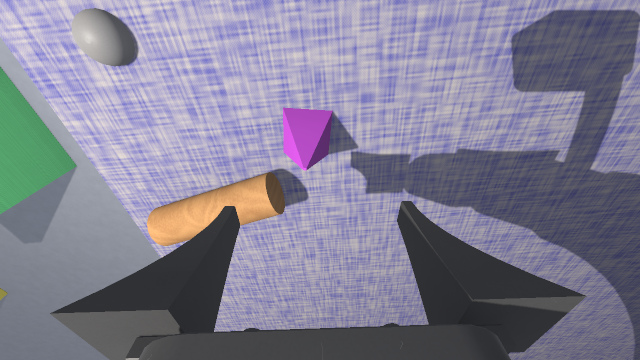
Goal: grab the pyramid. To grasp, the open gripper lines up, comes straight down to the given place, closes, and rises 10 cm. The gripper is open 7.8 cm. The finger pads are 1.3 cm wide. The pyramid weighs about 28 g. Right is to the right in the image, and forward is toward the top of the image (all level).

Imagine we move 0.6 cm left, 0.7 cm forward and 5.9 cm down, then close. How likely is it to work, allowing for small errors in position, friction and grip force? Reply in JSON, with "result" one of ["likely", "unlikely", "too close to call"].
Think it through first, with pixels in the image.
Open fingertips: [250, 147] and [366, 144]
Their height above the table: 4.1 cm
Way in: clear.
The fingers overlap it by 1.7 cm from their tips.
Width at the pads: 1.2 cm
Once gripped, the pads press on it about 20° from head-on.
Weight: about 28 g
Center of mass: [306, 140], 0.4 cm horizontally from the middle of where it's gripped
The pads can hold that.
Answer: {"result": "likely"}

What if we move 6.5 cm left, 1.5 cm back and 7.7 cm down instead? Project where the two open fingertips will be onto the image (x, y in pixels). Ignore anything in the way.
[182, 163] and [283, 161]

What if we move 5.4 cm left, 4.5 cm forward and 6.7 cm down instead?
[162, 84] and [292, 81]
